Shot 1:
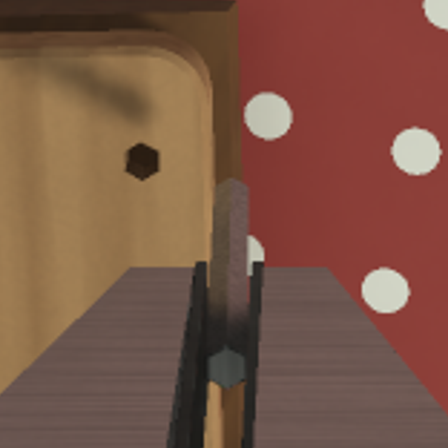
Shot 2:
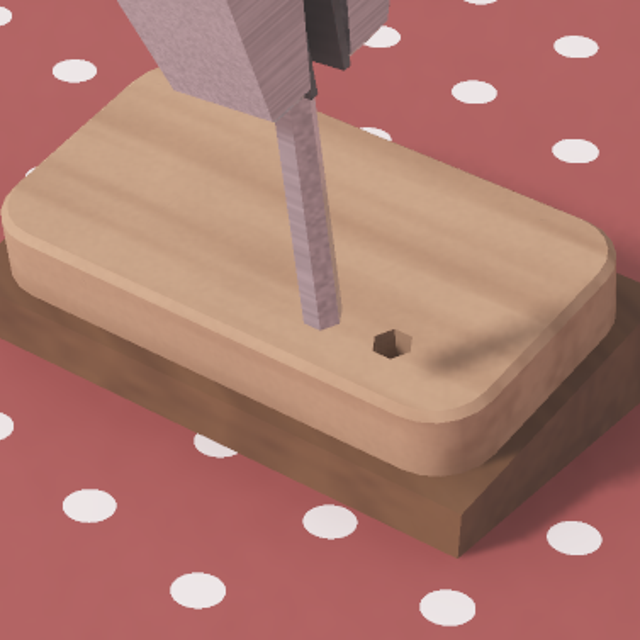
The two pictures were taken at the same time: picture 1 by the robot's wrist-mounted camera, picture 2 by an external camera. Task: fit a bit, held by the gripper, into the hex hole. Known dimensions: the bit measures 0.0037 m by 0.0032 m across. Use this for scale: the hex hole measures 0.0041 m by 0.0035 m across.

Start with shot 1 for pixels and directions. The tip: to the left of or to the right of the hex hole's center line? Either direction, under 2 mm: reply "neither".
Right

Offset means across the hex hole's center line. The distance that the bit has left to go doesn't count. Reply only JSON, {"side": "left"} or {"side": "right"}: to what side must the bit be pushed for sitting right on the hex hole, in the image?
{"side": "left"}

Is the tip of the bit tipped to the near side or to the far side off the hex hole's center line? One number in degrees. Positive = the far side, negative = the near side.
-1

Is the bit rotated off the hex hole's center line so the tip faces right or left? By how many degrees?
Left, 1°
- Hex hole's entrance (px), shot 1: (141, 161)
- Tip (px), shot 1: (231, 195)
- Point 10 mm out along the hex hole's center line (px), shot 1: (133, 192)
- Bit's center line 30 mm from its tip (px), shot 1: (228, 322)
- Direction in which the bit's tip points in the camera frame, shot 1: [-0.03, -0.28, 0.96]
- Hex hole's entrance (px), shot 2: (392, 343)
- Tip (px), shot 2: (323, 318)
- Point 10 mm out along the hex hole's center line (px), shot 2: (386, 263)
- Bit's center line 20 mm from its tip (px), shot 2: (299, 145)
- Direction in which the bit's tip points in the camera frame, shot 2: [0.15, 0.65, 0.75]
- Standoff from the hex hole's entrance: 10.6 mm
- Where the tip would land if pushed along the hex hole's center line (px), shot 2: (331, 402)
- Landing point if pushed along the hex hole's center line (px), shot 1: (234, 162)
